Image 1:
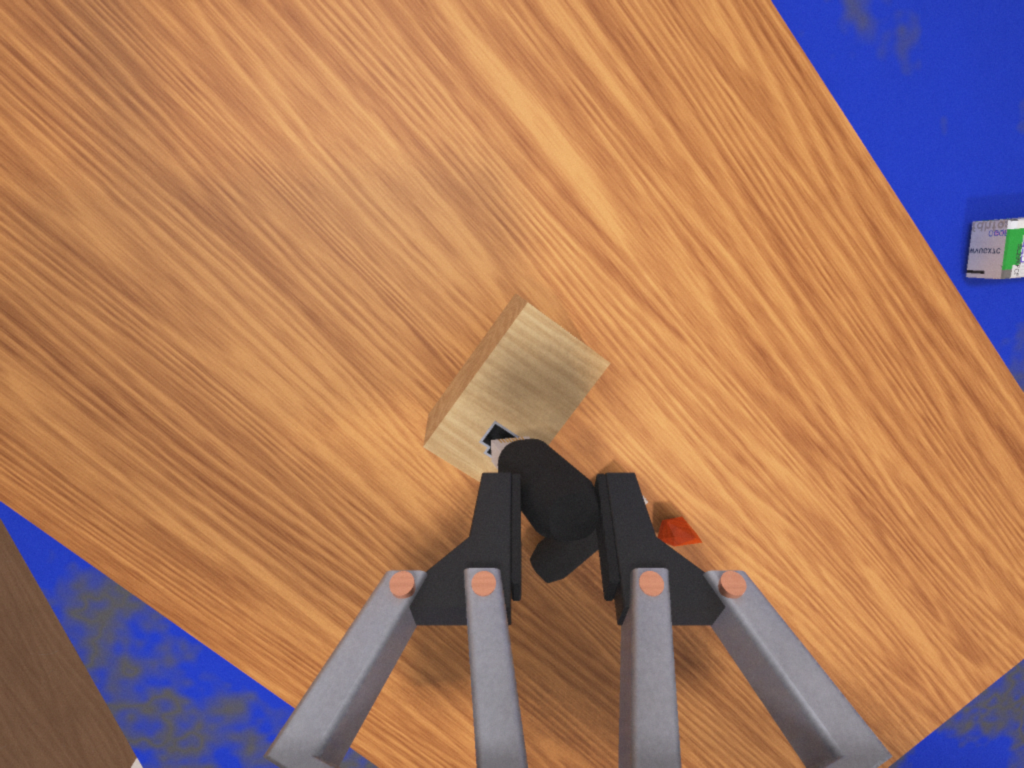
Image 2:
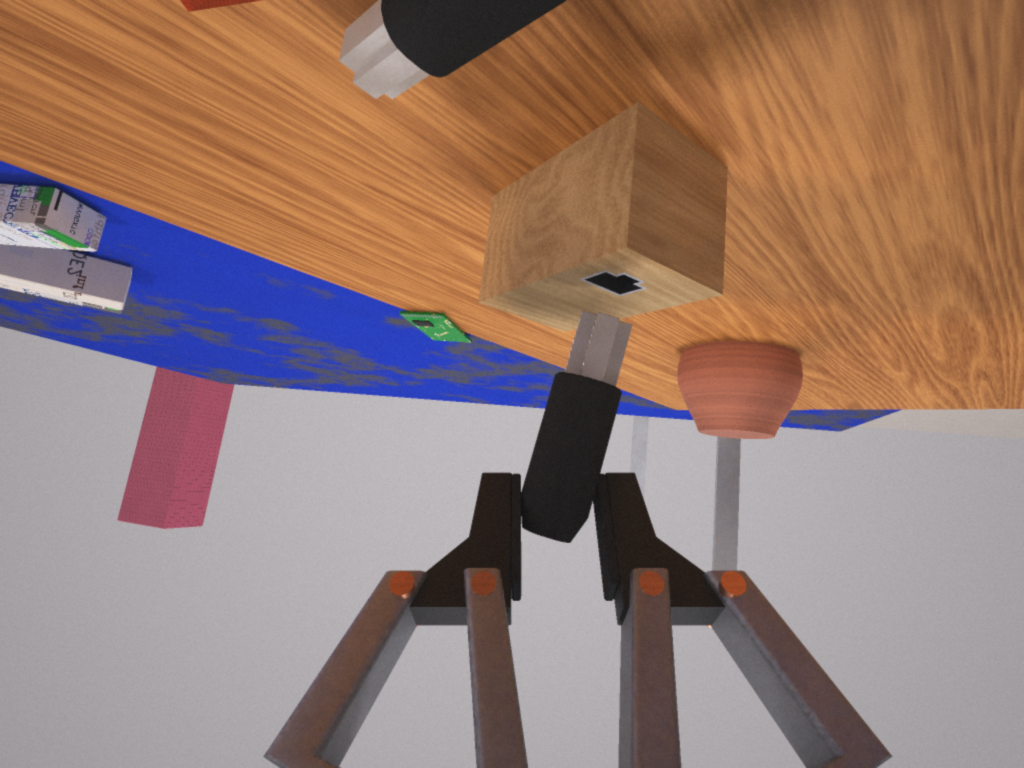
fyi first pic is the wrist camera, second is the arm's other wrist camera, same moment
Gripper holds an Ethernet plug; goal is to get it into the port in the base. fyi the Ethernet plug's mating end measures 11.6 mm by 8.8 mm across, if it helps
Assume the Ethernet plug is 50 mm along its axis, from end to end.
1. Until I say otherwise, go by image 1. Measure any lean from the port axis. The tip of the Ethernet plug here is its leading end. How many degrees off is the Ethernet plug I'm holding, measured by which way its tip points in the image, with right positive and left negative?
-11°

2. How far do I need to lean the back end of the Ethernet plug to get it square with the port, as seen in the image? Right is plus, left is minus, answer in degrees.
-11°

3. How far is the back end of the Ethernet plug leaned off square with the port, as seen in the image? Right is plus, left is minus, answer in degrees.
11°

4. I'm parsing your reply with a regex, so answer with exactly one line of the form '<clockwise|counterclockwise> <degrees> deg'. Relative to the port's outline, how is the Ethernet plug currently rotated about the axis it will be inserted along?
counterclockwise 37 deg

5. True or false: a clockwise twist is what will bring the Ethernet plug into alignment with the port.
True

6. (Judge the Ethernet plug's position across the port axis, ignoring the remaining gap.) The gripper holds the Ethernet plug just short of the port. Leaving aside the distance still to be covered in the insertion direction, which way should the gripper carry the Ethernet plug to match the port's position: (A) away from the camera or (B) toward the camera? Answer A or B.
A

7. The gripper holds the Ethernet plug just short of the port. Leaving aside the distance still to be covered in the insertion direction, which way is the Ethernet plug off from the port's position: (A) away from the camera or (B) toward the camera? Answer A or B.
B

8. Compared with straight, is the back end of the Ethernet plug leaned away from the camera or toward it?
Toward the camera

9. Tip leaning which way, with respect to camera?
Away from the camera.

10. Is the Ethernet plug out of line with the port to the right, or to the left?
right
